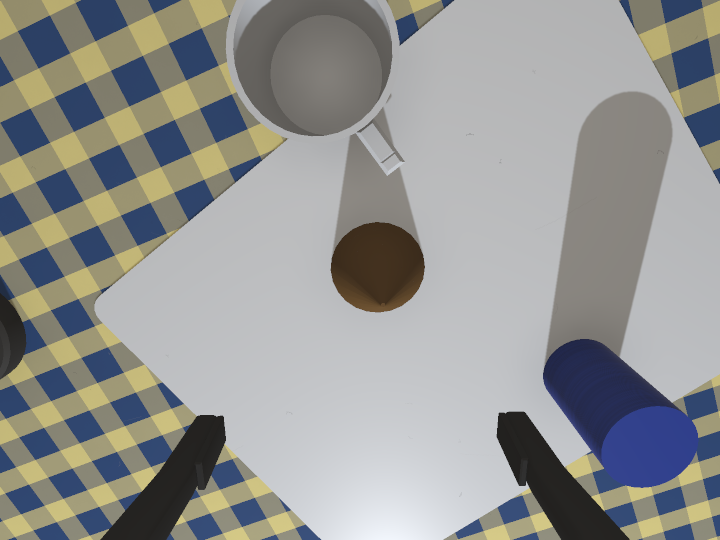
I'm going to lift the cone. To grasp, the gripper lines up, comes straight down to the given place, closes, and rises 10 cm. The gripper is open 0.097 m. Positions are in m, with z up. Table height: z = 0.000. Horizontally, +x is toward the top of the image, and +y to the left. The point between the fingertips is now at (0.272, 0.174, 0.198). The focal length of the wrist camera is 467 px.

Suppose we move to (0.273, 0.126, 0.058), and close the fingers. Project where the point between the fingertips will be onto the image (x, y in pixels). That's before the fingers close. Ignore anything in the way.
(434, 293)

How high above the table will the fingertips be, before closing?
0.058 m

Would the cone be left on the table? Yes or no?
No

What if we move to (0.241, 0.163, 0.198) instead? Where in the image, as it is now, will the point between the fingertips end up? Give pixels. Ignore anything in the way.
(389, 496)

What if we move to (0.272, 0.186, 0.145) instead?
(335, 357)

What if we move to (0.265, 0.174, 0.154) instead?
(360, 381)

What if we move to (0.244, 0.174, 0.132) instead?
(360, 394)
